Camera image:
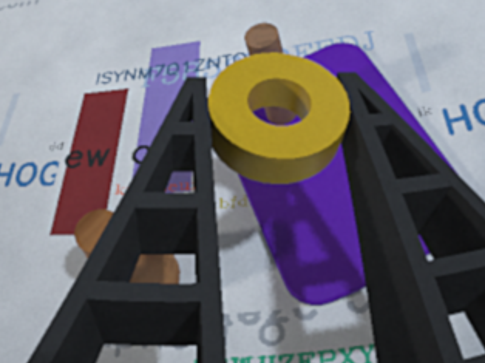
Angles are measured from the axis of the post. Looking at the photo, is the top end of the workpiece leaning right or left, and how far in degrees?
Right, 17°
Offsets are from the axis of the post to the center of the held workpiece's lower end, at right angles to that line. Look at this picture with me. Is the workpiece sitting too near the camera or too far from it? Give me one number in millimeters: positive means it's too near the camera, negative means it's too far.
+43 mm
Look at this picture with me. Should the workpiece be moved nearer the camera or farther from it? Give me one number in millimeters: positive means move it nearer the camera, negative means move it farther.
-43 mm
